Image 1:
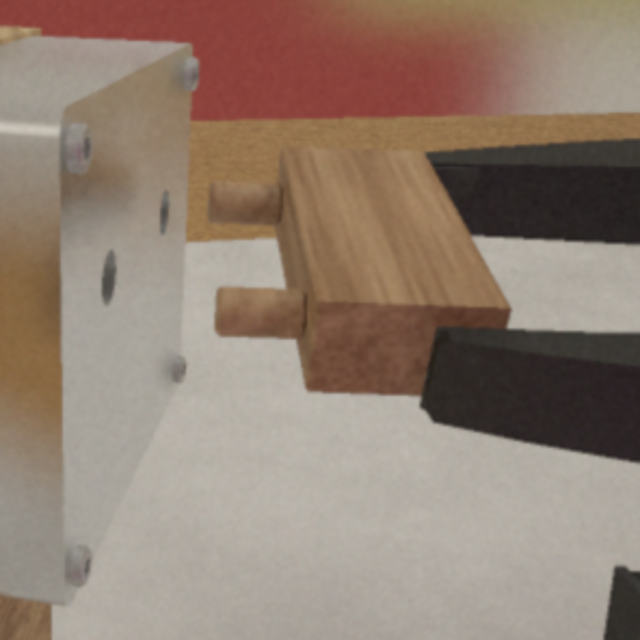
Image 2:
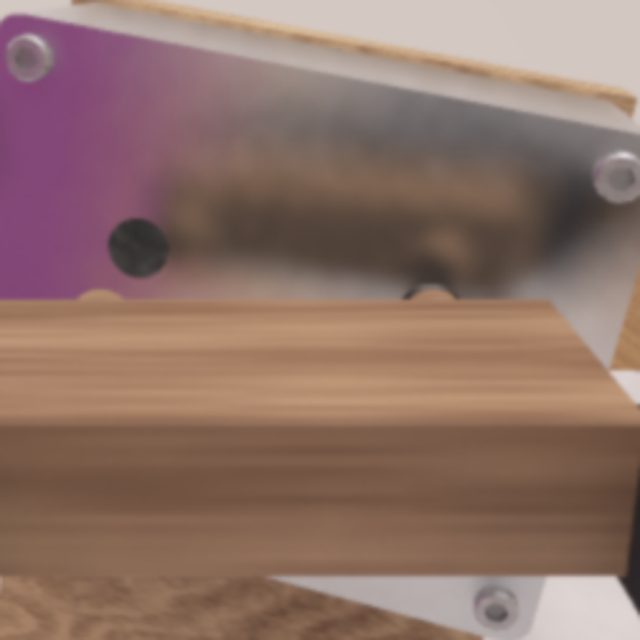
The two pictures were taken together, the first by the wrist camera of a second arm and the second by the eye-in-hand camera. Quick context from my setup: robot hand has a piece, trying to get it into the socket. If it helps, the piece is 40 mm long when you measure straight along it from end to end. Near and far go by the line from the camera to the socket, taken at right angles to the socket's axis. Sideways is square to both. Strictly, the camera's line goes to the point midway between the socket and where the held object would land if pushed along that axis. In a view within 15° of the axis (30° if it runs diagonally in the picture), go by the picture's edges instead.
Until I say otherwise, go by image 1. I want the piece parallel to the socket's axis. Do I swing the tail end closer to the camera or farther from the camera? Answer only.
Closer
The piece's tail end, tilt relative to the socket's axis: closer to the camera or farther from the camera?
Farther
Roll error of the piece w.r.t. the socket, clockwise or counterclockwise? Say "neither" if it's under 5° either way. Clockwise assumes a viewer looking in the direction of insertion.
Counterclockwise
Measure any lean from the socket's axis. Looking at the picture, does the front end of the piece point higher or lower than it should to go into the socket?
lower
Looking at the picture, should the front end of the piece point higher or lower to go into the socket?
higher
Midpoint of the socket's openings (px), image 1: [139, 242]
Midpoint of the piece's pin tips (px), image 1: [212, 251]
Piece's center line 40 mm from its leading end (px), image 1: [451, 259]
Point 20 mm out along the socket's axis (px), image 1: [257, 252]
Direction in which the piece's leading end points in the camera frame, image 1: [-1.00, -0.04, 0.01]
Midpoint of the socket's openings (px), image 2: [281, 281]
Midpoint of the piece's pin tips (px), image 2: [266, 316]
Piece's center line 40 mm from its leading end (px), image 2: [285, 500]
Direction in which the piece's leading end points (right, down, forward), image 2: [0.00, -0.29, 0.96]
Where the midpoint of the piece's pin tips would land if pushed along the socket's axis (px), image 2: [280, 284]
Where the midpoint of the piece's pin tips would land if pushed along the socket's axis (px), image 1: [139, 245]
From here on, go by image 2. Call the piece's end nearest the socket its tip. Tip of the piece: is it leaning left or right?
Left.
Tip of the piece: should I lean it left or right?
Right.
